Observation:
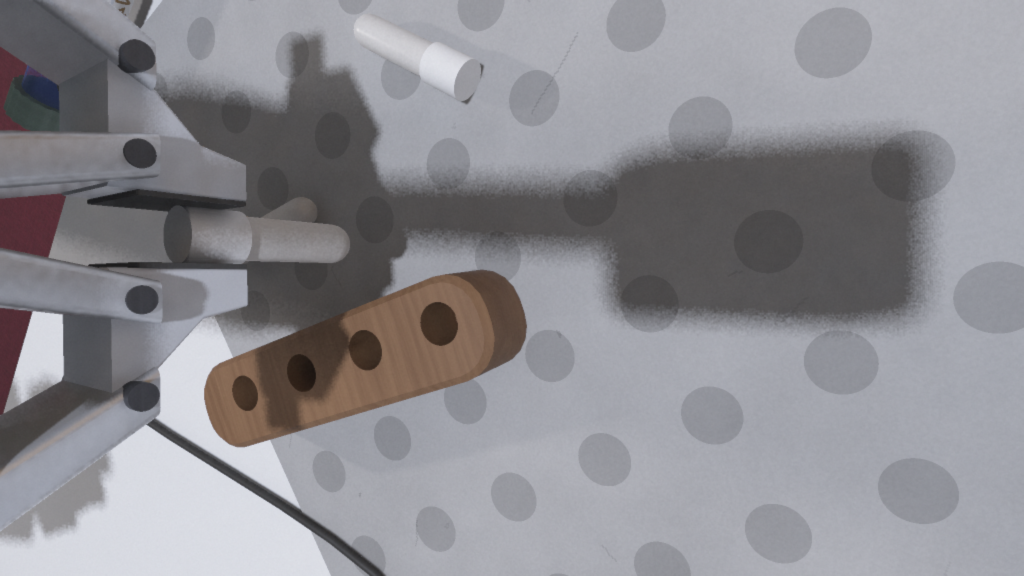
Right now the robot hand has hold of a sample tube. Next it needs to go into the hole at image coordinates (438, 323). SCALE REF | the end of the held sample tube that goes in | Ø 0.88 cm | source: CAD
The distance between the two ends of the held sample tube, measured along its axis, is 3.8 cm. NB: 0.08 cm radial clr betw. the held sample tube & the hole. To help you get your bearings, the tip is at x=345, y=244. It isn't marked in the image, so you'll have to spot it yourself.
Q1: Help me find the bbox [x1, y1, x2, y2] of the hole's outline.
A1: [420, 302, 458, 345]
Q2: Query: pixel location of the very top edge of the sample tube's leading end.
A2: x=344, y=236
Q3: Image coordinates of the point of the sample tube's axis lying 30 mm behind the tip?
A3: x=219, y=237
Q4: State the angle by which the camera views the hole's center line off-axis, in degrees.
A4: 33°
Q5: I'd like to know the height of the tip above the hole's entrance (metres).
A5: 0.0071 m
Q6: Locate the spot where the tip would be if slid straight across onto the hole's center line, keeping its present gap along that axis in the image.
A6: x=421, y=328
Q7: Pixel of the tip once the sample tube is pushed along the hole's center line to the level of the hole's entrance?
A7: x=365, y=244
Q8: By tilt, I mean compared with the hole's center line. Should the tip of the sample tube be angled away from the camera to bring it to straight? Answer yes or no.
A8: yes
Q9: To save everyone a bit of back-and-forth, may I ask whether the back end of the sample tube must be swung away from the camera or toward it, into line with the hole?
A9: Toward
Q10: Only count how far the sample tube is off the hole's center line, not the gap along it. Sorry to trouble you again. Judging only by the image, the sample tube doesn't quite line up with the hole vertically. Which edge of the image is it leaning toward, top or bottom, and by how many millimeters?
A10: Top, 21.4 mm
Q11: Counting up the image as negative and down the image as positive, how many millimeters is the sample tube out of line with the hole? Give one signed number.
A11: -21.4 mm
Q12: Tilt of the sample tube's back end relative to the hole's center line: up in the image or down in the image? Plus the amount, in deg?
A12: Up, 5°
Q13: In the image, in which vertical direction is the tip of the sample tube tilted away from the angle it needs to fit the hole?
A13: Down
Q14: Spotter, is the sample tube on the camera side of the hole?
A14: No
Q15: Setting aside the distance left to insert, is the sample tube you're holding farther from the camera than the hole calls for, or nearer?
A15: Farther
